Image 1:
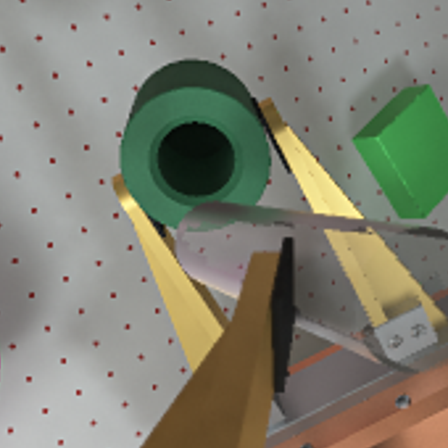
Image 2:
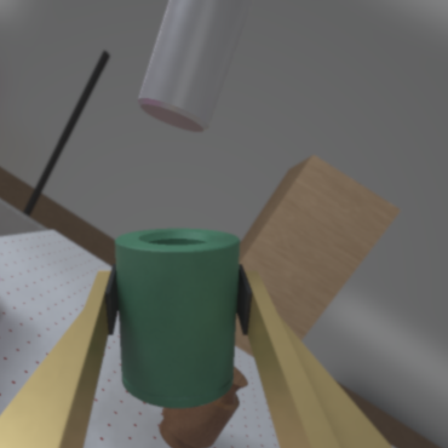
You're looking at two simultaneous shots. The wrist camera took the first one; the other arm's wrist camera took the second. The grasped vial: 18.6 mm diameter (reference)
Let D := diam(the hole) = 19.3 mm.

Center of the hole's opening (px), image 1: (196, 161)
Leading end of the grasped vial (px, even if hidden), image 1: (215, 242)
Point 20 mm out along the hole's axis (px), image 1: (197, 183)
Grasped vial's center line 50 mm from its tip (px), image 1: (298, 266)
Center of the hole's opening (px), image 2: (177, 237)
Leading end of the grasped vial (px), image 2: (172, 118)
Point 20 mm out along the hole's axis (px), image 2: (177, 167)
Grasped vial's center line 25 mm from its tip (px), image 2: (207, 12)
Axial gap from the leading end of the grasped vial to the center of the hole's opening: 31.7 mm
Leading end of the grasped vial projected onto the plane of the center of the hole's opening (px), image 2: (172, 244)
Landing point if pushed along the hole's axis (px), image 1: (212, 201)
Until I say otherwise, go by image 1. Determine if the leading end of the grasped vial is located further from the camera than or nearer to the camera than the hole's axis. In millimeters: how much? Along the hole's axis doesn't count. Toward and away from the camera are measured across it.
Further, 10.3 mm
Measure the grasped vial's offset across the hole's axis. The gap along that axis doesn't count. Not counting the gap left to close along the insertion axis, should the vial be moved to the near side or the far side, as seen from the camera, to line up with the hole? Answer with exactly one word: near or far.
near
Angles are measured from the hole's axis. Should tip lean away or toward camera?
toward
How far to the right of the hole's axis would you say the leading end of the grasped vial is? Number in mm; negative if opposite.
3.4
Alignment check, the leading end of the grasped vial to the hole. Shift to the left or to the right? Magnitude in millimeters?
Left, 3.4 mm
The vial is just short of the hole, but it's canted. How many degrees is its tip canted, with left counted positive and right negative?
+15°
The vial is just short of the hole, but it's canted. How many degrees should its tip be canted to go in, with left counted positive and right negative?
-15°
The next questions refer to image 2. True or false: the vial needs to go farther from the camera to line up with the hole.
True
